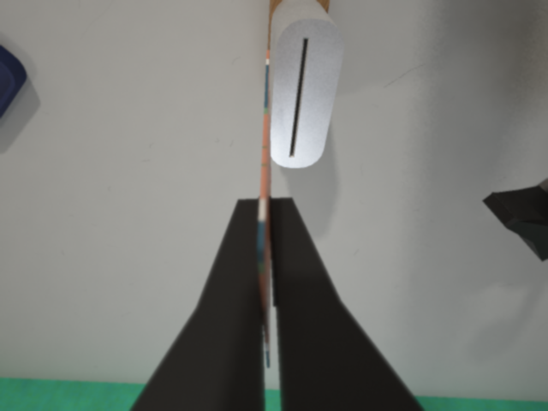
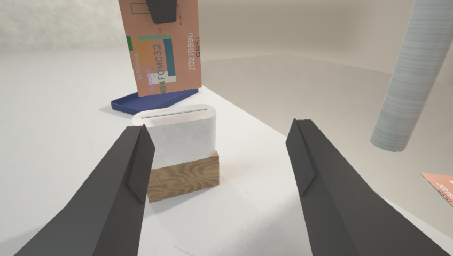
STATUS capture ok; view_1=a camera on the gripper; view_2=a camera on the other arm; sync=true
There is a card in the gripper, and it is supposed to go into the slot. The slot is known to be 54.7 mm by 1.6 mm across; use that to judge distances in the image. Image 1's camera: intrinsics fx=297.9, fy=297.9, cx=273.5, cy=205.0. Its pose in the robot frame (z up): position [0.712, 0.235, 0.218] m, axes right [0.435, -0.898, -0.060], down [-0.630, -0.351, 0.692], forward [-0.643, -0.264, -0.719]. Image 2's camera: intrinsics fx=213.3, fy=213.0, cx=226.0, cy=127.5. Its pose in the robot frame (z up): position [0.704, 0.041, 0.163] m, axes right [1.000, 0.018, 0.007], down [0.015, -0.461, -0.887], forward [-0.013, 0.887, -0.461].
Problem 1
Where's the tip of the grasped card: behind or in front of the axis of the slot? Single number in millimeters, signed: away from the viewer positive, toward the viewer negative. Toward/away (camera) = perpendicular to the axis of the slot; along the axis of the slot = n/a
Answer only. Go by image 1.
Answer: -3.2

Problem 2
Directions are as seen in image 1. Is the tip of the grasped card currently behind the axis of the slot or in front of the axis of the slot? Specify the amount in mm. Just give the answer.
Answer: In front, 3.2 mm

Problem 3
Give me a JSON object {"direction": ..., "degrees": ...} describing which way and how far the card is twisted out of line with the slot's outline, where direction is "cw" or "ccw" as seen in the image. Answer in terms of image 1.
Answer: {"direction": "ccw", "degrees": 4}

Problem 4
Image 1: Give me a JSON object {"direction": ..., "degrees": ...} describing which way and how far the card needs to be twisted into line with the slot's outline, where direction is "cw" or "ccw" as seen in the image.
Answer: {"direction": "cw", "degrees": 4}

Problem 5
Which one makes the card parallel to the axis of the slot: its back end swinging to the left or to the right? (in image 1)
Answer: Right

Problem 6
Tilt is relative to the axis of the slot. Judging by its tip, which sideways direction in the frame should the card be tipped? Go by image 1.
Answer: Left
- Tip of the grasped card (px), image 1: (269, 119)
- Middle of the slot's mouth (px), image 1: (298, 106)
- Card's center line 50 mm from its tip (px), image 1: (267, 205)
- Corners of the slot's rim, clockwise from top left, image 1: (304, 41), (308, 41), (293, 155), (290, 155)
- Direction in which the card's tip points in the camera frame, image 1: [0.00, -0.71, 0.71]
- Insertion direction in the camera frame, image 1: [-0.05, -0.70, 0.71]
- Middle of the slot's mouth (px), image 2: (175, 113)
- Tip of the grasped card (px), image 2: (171, 91)
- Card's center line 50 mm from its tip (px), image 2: (163, 28)
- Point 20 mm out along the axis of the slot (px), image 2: (173, 91)
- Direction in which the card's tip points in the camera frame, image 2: [-0.01, 0.86, 0.52]
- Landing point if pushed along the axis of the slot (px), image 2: (173, 106)
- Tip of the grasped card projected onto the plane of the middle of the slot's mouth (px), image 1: (268, 104)
